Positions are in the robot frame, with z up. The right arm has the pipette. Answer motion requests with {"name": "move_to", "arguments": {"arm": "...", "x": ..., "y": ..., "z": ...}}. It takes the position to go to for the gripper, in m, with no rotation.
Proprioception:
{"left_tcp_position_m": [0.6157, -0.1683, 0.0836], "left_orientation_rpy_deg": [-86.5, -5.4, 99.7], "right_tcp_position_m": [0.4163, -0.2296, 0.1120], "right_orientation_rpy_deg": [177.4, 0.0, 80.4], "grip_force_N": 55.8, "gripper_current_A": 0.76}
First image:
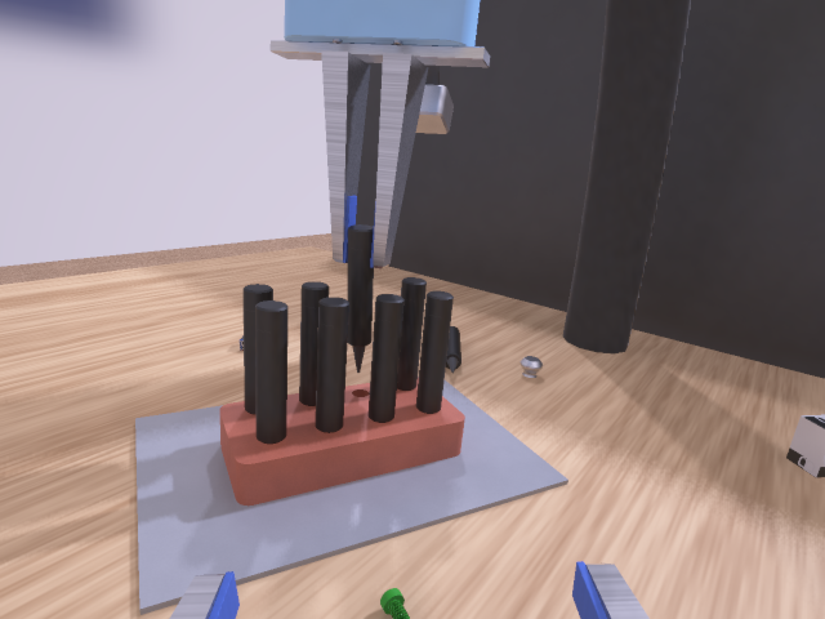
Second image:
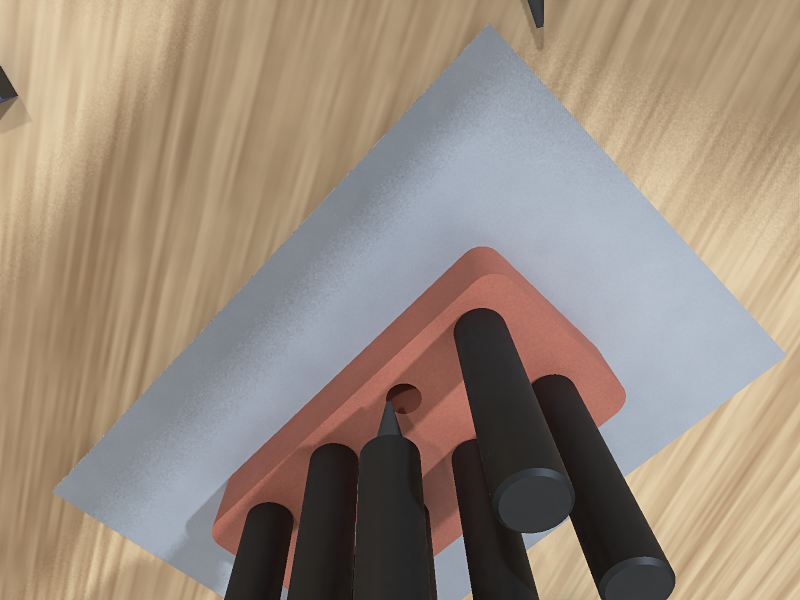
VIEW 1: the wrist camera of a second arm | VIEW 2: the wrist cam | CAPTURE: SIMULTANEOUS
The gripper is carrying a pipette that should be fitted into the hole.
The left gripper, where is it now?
[0.6157, -0.1683, 0.0836]
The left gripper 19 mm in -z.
{"name": "move_to", "arguments": {"arm": "left", "x": 0.6157, "y": -0.1683, "z": 0.0646}}
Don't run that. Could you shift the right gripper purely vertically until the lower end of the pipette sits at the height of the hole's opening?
{"name": "move_to", "arguments": {"arm": "right", "x": 0.4163, "y": -0.2296, "z": 0.1005}}
